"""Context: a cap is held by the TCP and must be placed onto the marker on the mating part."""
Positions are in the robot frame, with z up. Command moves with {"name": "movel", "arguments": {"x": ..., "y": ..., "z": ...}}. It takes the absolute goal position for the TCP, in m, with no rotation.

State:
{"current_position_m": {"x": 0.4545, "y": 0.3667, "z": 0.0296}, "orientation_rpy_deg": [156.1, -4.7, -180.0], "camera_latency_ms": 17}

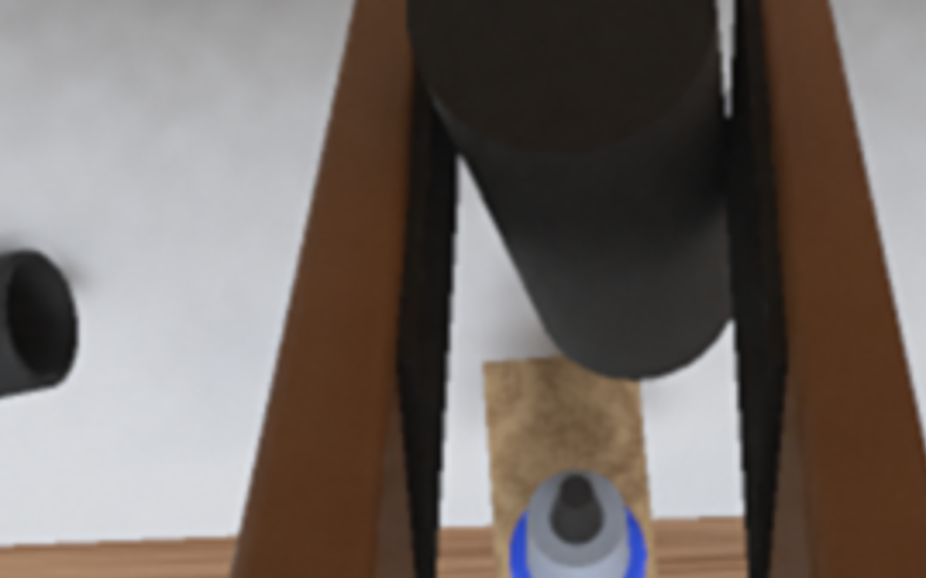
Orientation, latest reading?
[156.1, -4.7, -180.0]

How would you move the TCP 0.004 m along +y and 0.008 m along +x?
{"name": "movel", "arguments": {"x": 0.4625, "y": 0.3707, "z": 0.0296}}
